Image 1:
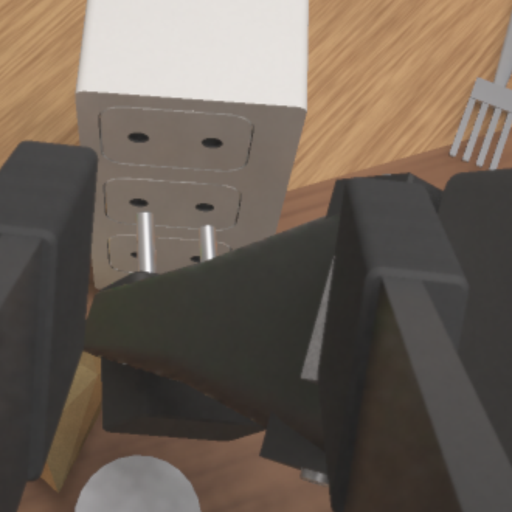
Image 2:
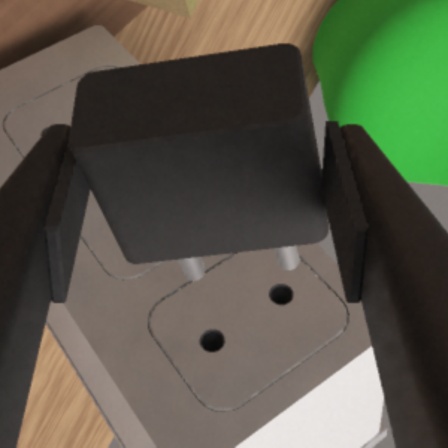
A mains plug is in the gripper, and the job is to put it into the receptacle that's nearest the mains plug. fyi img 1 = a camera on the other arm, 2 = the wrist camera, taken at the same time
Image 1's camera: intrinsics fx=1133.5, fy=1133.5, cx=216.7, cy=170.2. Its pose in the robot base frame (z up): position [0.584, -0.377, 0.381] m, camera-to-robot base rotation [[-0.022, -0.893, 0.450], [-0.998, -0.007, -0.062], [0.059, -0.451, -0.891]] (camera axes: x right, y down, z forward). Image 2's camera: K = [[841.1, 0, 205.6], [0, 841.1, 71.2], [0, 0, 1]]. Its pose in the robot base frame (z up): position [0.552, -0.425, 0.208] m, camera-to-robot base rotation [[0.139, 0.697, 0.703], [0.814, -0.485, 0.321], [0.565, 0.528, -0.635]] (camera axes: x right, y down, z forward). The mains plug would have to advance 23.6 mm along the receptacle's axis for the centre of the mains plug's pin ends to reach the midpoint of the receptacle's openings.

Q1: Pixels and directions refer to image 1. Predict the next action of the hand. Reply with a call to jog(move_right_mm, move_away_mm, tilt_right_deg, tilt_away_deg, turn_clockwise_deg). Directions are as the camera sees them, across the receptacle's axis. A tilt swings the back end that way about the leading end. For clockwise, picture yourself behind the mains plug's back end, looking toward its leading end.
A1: jog(-1.8, 2.3, -7, -3, -35)
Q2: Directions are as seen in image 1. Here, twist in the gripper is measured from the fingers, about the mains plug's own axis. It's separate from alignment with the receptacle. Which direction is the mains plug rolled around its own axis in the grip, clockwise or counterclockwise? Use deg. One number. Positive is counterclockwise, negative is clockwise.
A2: 0
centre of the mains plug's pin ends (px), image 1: (176, 220)
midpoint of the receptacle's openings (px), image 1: (175, 140)
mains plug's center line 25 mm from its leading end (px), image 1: (182, 318)
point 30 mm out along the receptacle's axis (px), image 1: (167, 247)
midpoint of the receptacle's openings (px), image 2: (247, 317)
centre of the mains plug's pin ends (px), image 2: (241, 267)
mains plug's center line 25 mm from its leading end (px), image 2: (217, 193)
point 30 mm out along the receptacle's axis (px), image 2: (240, 236)
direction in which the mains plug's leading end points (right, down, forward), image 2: [0.20, 0.70, 0.69]
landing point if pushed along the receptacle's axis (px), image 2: (247, 329)
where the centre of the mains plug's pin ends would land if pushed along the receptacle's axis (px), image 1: (182, 136)
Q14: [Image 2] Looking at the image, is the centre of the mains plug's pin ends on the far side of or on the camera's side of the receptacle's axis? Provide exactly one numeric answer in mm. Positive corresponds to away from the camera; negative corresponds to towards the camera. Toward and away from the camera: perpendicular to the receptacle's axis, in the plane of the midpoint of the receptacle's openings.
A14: -2.9
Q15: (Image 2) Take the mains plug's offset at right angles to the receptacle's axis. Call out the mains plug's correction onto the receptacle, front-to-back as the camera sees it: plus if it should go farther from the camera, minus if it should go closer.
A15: +2.9 mm
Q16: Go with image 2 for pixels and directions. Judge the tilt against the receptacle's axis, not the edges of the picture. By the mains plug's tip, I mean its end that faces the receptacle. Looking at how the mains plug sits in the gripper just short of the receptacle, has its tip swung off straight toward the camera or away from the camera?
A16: Its tip has swung 2° away from the camera.
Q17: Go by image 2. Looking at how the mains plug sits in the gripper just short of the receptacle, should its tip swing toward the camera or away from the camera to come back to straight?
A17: Its tip should swing 2° toward the camera.
